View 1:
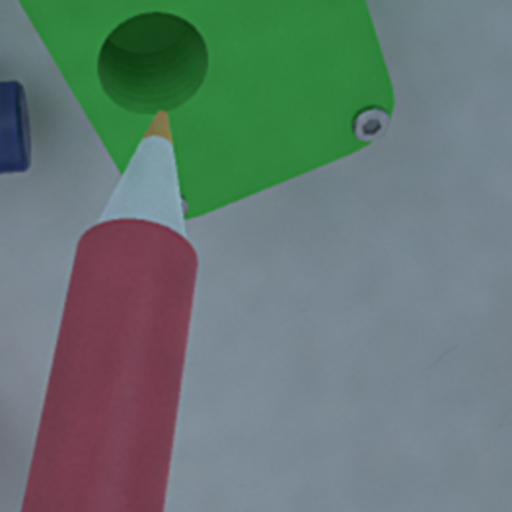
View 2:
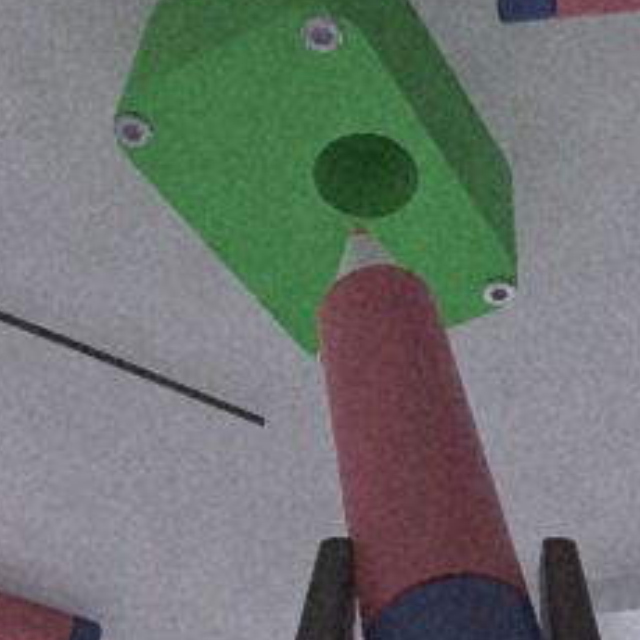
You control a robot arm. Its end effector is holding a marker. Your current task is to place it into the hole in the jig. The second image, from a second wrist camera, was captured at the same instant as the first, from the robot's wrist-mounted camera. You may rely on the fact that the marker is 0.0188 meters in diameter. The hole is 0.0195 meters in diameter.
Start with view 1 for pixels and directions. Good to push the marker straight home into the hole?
No. Swing the marker's tail end 11.8° right and 10.3° toward the camera, pivoting on its leading end. Move the marker 0.7 mm left. Then push it straight in.
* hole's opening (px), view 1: (152, 65)
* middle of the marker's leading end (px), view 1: (161, 115)
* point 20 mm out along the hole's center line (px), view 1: (159, 130)
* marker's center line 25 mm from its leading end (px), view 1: (141, 232)
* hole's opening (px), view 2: (366, 177)
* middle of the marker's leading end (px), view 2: (357, 227)
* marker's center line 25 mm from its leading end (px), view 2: (374, 300)
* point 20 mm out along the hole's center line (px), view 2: (360, 248)
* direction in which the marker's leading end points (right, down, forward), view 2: [-0.17, -0.57, 0.80]
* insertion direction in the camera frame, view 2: [0.00, -0.74, 0.67]
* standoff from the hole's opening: 14.9 mm
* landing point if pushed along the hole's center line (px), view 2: (362, 175)
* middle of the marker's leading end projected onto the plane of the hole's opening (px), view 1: (156, 67)
